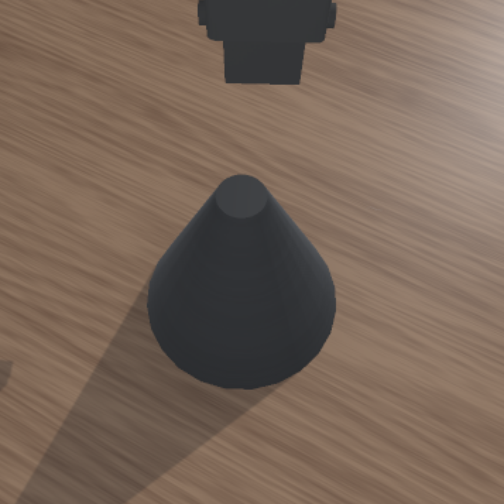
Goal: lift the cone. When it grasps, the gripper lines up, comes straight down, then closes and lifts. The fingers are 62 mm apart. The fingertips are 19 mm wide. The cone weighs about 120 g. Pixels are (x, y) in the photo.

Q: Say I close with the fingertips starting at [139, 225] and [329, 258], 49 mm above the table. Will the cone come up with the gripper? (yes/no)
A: yes
